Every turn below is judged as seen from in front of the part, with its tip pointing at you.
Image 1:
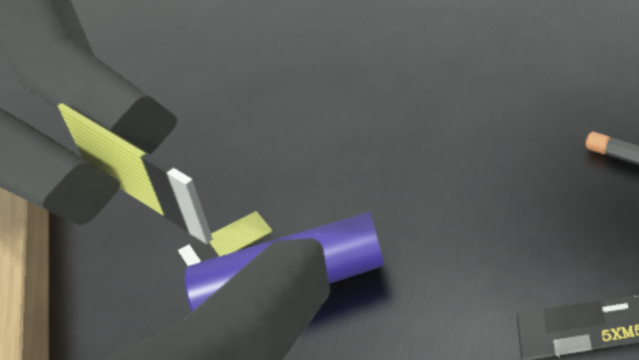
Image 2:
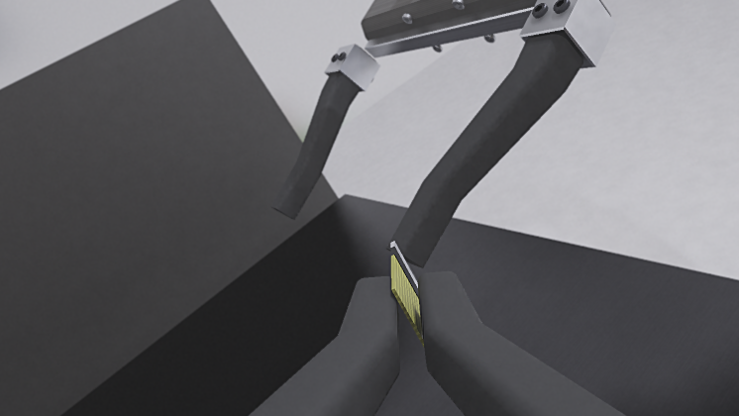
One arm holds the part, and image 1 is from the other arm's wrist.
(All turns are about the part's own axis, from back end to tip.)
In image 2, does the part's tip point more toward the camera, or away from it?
Away
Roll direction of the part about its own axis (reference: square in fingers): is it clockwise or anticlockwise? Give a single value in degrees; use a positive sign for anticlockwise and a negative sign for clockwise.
-23
